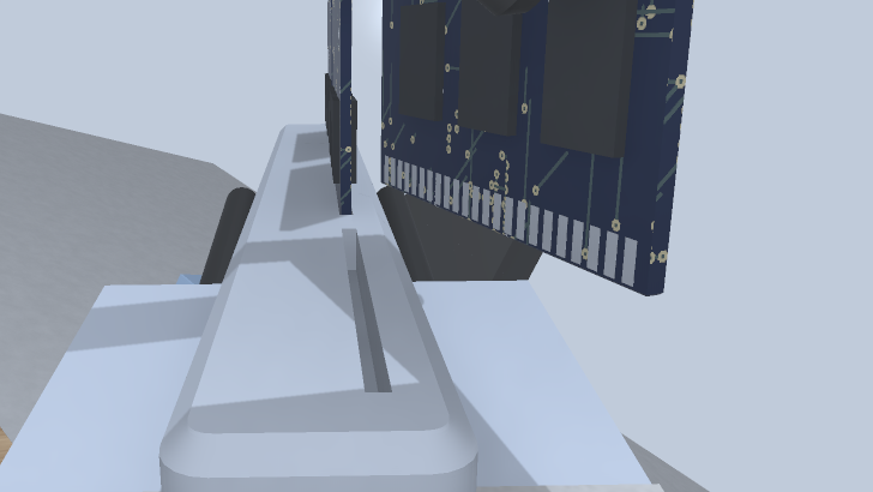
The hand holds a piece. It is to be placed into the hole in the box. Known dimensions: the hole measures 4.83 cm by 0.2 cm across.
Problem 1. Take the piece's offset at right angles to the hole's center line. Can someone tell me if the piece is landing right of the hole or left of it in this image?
It's landing right of it.
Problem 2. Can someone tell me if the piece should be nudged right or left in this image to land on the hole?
It should be nudged left.
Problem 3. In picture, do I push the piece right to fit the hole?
No
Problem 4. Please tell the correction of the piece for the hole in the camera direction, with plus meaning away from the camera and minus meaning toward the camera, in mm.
-2 mm
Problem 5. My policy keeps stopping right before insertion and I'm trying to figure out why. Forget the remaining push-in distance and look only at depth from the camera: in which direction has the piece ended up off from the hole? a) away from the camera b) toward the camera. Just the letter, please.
a
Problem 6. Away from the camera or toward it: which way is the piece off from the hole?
away
